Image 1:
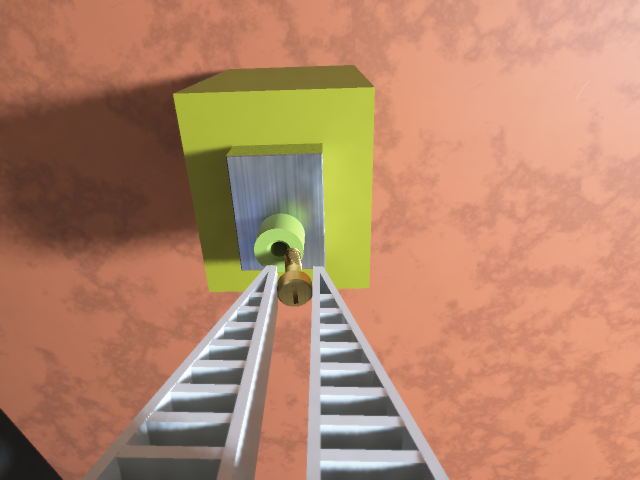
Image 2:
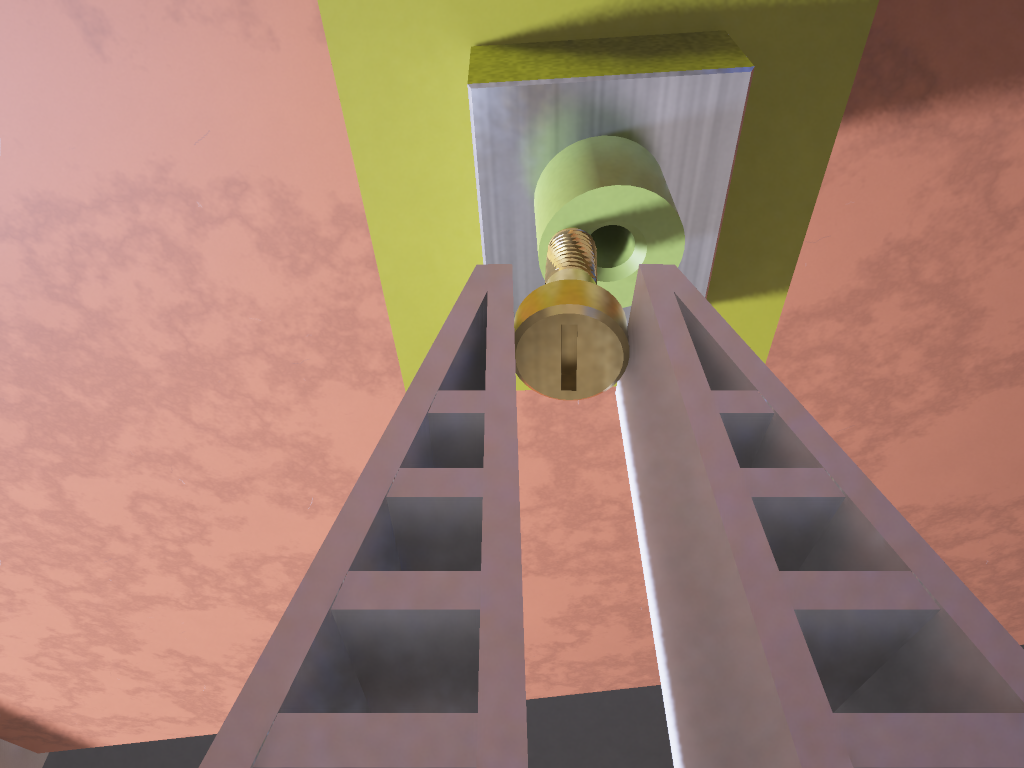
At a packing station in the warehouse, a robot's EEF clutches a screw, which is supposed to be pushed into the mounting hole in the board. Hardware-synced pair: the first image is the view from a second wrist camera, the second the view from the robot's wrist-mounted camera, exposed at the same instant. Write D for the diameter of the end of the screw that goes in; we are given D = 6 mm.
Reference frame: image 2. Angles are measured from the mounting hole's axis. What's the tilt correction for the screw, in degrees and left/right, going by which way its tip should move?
4° left
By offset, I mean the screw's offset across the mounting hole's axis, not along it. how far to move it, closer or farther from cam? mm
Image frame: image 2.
farther, 2 mm
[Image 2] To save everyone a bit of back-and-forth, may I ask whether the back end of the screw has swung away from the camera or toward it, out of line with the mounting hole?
Toward
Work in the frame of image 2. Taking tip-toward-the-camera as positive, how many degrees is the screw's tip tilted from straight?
-7 degrees
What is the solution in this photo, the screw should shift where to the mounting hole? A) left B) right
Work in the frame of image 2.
B
